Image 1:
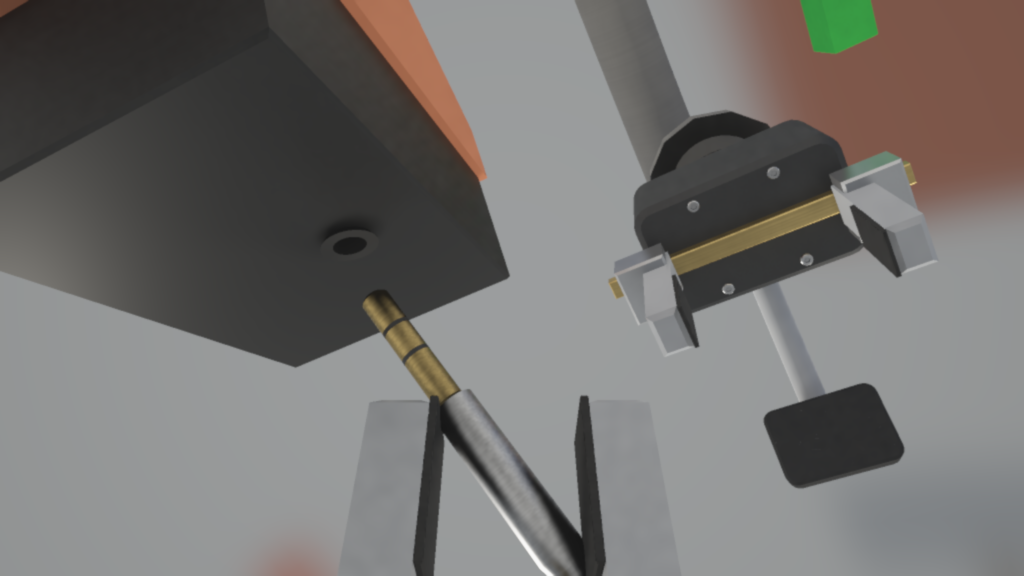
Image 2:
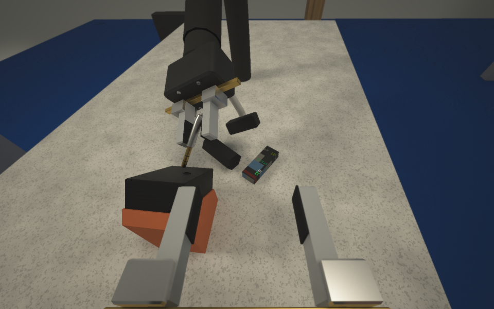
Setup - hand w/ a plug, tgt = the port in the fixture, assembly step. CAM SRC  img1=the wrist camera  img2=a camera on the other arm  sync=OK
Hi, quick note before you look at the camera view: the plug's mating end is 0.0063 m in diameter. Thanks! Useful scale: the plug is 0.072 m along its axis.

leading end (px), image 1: (373, 296)
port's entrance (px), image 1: (349, 245)
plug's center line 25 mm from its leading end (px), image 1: (438, 385)
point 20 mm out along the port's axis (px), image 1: (367, 330)
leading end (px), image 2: (183, 167)
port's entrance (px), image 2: (186, 172)
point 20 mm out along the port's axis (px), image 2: (187, 157)
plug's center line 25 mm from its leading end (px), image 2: (189, 149)
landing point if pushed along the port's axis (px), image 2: (183, 173)
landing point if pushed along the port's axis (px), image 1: (365, 262)
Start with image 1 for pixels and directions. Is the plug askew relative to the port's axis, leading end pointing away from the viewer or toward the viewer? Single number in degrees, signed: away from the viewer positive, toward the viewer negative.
3
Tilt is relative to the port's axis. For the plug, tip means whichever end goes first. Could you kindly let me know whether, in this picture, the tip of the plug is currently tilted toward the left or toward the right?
The tip is tilted toward the left.
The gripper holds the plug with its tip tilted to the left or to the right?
The tip is tilted to the left.
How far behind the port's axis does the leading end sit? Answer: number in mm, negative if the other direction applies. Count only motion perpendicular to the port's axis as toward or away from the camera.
8.5
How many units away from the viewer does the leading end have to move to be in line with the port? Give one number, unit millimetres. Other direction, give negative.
-8.5
